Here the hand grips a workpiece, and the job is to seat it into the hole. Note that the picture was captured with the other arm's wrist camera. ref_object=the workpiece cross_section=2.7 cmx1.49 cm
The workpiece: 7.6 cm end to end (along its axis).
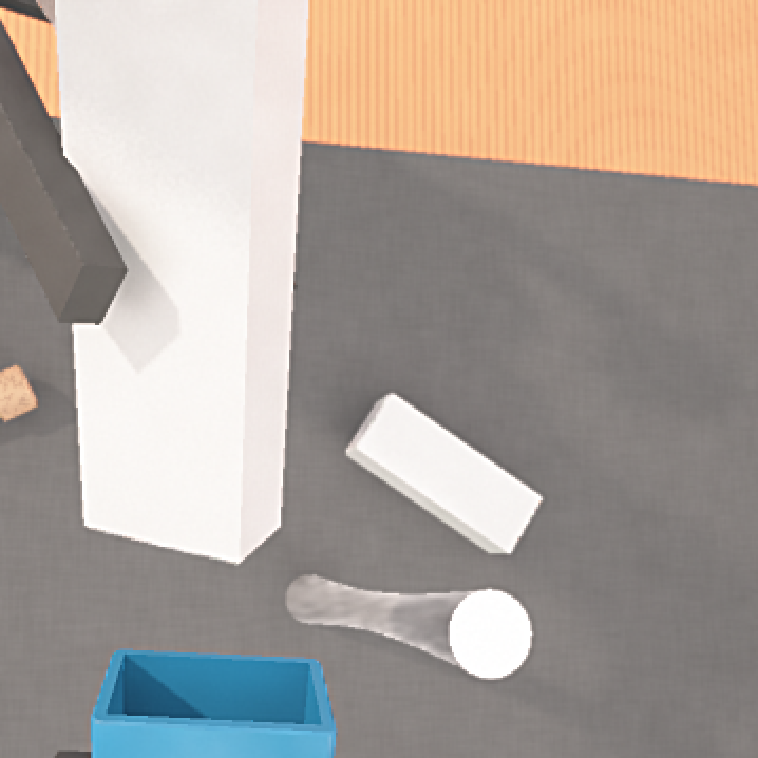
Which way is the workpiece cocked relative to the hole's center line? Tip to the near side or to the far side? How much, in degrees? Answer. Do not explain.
5.4° to the far side
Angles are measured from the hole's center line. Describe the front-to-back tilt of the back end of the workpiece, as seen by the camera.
Leaning toward the camera
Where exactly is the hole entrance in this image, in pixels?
(215, 686)
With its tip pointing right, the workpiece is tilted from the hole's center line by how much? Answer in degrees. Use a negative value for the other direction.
1.5
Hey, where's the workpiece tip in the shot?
(182, 530)
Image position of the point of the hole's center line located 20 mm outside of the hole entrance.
(221, 556)
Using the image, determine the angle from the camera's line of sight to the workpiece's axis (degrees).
66.2
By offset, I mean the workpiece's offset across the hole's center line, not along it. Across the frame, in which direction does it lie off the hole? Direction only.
left
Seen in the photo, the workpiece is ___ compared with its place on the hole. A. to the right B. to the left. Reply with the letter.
B
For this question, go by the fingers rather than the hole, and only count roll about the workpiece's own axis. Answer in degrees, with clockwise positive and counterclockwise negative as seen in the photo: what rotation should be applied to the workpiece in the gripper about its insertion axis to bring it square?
+24.8°
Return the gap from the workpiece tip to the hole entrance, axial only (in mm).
18.4
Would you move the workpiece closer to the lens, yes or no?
Yes
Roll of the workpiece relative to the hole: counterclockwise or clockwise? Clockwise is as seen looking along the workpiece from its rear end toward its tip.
Clockwise
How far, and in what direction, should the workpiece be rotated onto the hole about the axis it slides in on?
26.0 degrees counterclockwise
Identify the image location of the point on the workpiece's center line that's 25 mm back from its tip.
(182, 372)
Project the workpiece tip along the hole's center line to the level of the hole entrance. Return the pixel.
(179, 636)
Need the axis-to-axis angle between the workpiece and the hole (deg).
5.5
